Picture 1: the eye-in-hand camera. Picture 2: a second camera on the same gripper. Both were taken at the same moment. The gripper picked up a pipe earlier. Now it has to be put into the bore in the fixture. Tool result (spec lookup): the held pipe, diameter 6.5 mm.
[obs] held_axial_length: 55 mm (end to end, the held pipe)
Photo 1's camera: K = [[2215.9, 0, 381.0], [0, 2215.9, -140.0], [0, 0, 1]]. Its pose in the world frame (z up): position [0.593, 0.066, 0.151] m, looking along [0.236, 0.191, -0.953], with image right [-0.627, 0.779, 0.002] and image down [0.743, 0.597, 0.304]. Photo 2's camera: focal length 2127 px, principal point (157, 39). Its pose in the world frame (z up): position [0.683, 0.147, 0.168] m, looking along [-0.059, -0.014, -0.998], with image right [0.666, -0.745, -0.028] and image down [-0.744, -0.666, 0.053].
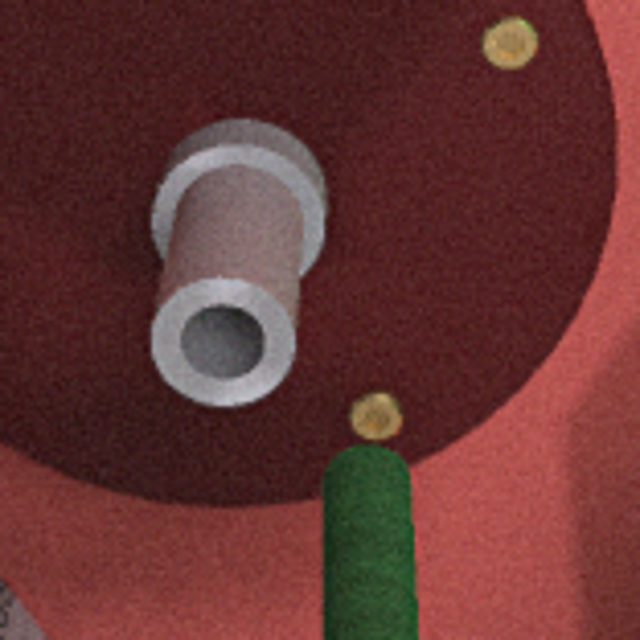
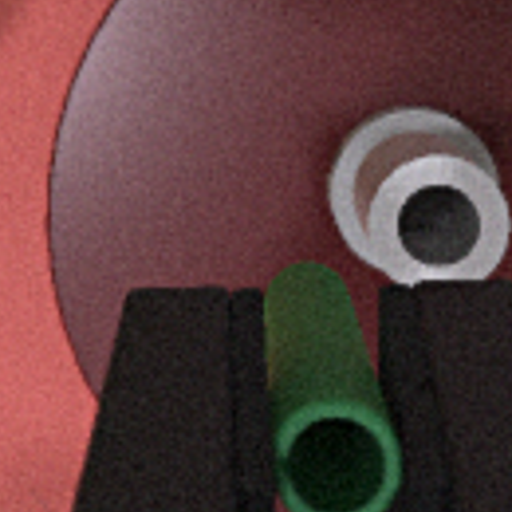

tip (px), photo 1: (366, 482)
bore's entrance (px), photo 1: (223, 342)
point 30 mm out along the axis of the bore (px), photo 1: (195, 556)
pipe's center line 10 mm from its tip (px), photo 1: (368, 569)
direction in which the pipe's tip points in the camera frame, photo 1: [-0.02, -0.33, 0.94]
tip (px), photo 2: (307, 305)
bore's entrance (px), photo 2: (438, 225)
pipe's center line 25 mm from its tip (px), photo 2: (317, 361)
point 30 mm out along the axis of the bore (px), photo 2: (481, 283)
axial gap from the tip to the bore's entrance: 25 mm
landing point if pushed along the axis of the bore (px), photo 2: (295, 253)
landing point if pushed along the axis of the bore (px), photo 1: (368, 309)
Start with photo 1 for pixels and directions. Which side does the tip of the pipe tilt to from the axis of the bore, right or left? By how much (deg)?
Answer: left, 1 deg
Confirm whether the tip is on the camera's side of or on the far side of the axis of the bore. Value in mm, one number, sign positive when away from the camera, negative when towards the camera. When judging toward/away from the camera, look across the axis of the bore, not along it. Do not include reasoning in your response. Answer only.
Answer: -4
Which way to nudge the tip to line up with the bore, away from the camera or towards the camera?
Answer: away
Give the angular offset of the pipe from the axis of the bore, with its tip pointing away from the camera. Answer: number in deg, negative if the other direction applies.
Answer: -2
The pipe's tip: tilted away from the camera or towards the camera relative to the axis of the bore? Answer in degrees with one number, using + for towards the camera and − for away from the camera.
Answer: 2
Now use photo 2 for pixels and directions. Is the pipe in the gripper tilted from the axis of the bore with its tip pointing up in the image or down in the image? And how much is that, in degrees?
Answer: down, 2 deg
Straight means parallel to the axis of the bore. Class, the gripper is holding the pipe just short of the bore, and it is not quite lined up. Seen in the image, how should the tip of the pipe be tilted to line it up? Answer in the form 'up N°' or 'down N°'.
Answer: up 2°
